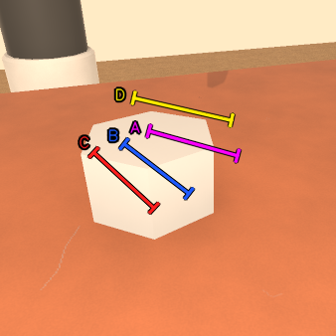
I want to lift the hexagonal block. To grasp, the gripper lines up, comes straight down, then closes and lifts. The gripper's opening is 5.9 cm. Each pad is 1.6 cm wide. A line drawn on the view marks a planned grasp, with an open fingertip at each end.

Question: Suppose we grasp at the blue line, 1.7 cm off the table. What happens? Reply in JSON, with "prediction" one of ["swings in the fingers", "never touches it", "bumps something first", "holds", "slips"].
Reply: {"prediction": "holds"}
